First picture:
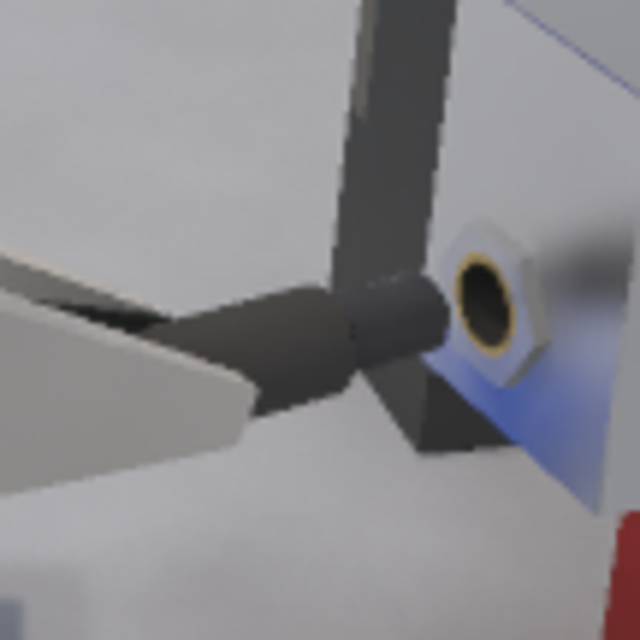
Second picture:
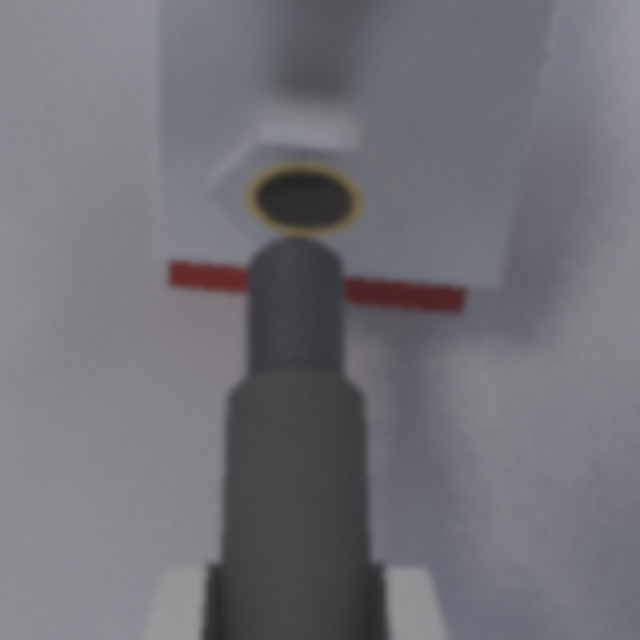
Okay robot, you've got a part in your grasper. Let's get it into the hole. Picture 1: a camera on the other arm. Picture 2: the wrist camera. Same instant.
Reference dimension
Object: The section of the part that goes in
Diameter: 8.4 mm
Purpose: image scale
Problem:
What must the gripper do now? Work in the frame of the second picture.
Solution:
Swing the part's tail end 4 deg left, pivoting on its tip. Move the part 1 mm away from the camera. Then slide it straight in.
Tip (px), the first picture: (432, 308)
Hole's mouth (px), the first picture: (484, 304)
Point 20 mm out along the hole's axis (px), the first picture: (320, 341)
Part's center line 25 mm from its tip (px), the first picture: (231, 364)
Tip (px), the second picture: (295, 255)
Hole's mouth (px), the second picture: (304, 200)
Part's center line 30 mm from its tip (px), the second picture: (295, 607)
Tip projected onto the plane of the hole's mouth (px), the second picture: (300, 195)
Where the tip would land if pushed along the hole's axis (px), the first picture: (483, 297)
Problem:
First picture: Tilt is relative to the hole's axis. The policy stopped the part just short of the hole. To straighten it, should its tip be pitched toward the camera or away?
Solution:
Its tip should be pitched toward the camera.
